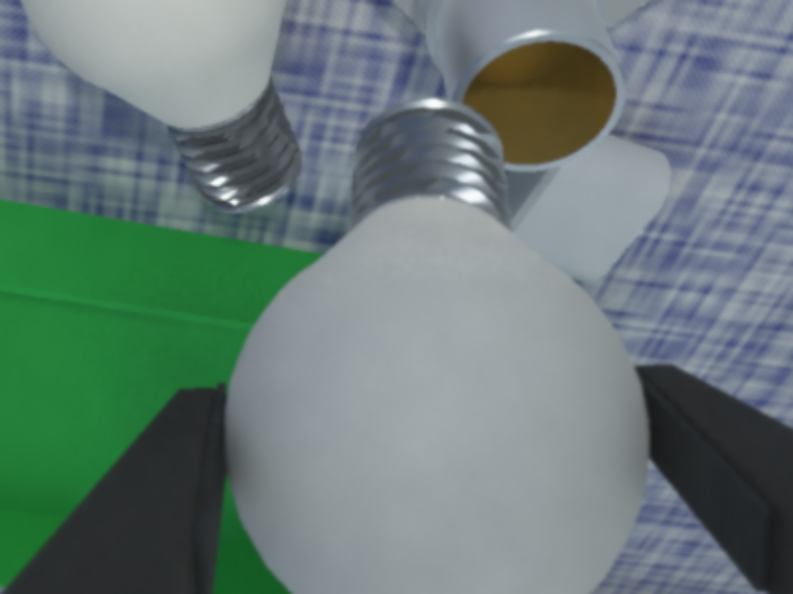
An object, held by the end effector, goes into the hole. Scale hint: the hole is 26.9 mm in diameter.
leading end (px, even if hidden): (428, 155)
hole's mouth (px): (538, 106)
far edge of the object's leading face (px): (441, 205)
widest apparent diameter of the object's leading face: 139 px
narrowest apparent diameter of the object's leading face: 107 px
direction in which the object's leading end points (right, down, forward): [0.10, -0.68, 0.72]
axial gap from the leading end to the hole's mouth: 0.0100 m
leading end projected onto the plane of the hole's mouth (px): (422, 120)
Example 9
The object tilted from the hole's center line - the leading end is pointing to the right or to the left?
right
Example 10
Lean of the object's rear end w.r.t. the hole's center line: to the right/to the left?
left
